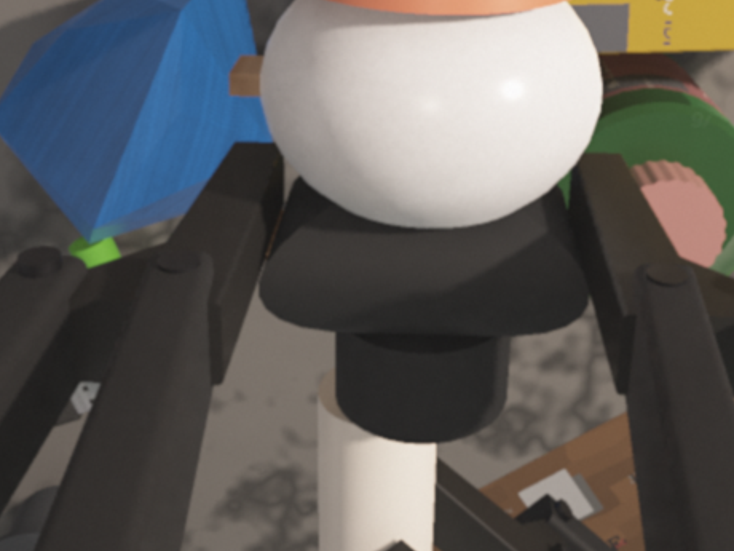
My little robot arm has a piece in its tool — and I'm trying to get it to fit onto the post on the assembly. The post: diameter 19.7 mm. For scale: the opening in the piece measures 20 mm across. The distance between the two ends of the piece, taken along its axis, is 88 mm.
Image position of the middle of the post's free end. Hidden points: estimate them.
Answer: (378, 389)
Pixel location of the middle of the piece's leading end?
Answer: (421, 390)
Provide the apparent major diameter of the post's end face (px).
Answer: 119 px
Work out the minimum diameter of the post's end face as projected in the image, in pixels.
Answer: 71 px
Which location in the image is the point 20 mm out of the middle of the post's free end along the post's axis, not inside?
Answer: (380, 281)
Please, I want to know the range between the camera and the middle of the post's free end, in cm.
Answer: 17.6 cm
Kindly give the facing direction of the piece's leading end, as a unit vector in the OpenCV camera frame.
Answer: [-0.04, 0.94, 0.33]
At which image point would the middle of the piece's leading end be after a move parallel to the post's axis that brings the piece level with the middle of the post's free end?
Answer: (420, 428)
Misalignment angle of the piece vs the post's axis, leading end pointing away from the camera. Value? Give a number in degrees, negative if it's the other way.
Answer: 0
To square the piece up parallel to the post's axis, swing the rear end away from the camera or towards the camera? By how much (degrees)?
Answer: 0°
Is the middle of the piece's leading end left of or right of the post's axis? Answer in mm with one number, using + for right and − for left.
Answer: 6.8
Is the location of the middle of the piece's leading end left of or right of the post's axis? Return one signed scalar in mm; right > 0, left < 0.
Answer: 6.8
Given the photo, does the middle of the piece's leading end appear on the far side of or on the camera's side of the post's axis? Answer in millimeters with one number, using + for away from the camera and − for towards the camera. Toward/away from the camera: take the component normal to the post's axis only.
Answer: -10.2
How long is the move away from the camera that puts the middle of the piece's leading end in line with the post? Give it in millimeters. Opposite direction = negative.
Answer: 10.2
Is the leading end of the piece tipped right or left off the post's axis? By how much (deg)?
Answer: 0°
